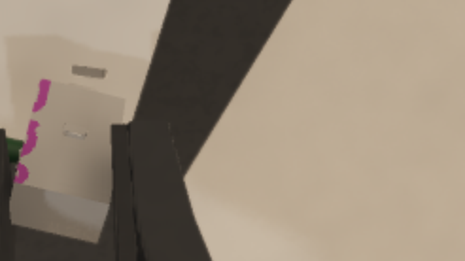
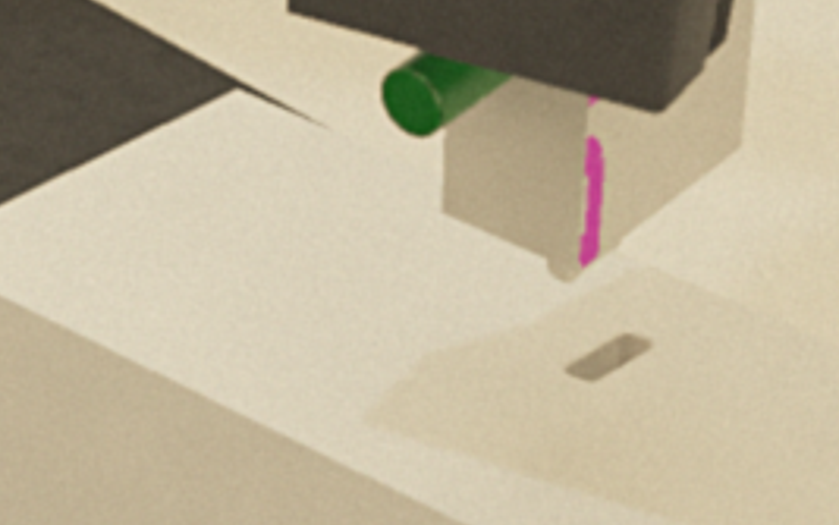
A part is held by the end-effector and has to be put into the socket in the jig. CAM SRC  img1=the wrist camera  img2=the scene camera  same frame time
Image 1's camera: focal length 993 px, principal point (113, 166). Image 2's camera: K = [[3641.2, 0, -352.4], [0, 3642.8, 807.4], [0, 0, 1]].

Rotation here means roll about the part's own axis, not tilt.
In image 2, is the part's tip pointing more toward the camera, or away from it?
away
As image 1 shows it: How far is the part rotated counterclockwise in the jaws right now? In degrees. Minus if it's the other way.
-14
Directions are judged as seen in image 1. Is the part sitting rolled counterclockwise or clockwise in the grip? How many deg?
clockwise, 14°
